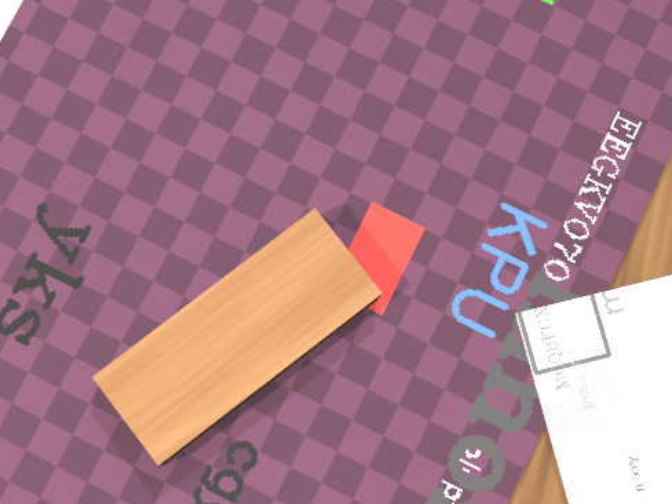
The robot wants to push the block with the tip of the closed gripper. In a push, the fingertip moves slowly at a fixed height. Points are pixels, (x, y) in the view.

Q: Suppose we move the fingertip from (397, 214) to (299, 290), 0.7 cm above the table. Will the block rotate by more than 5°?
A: No.
